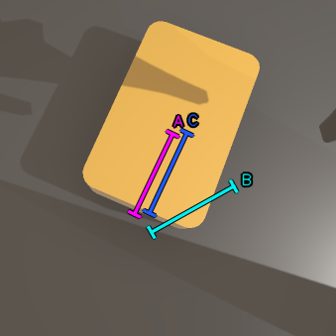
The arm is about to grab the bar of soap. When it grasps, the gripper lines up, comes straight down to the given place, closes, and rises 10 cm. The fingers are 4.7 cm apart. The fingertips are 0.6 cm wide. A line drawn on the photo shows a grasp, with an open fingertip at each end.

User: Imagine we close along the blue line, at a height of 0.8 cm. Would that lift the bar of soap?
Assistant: No
